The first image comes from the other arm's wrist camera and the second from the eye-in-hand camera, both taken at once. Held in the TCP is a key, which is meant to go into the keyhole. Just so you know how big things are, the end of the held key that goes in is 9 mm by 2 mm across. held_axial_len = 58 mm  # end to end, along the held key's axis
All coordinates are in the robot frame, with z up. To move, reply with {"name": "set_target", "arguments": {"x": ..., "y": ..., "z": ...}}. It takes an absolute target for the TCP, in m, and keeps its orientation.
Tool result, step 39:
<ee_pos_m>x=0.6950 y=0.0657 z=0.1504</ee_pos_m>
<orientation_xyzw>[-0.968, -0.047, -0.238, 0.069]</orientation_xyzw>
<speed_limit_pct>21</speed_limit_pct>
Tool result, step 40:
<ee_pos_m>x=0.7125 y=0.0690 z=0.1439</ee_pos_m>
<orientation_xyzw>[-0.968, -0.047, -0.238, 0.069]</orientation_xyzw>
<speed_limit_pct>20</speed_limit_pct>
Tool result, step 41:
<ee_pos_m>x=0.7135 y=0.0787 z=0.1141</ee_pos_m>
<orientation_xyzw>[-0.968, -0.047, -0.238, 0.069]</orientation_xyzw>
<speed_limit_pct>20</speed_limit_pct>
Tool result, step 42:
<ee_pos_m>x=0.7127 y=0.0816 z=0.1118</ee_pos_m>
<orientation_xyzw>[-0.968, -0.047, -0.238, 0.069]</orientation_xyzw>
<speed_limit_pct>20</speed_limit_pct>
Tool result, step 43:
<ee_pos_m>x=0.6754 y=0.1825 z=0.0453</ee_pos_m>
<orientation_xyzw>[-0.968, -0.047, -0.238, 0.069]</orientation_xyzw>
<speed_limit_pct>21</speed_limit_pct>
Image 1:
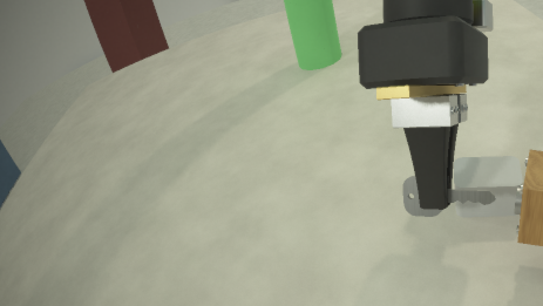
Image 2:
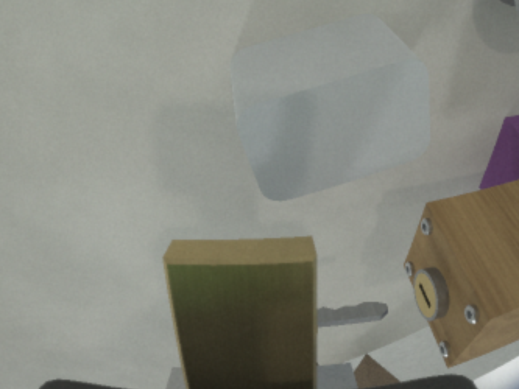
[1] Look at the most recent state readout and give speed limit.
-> 21%
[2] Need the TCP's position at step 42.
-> x=0.7127 y=0.0816 z=0.1118
